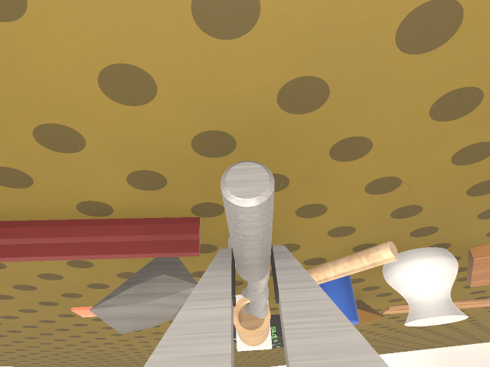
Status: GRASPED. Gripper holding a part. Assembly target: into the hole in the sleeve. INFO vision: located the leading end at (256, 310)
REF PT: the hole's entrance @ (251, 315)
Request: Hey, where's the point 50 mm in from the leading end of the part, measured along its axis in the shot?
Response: (254, 282)
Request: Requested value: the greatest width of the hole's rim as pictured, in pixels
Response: 27 px
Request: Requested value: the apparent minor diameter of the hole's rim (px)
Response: 26 px
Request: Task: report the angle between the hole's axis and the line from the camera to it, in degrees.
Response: 11°
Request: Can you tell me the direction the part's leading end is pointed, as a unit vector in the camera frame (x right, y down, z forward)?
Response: [0.04, 0.53, 0.85]
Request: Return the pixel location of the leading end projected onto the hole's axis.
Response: (250, 310)
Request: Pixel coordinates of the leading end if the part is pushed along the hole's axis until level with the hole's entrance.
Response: (256, 315)
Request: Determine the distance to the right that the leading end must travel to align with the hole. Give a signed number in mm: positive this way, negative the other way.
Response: -2.9
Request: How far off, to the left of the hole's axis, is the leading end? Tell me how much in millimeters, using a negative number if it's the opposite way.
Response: -2.9
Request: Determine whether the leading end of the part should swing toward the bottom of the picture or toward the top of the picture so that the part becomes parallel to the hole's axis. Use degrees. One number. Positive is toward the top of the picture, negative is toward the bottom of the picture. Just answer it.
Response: 1
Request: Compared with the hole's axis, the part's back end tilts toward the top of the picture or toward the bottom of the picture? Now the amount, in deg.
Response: up, 1°
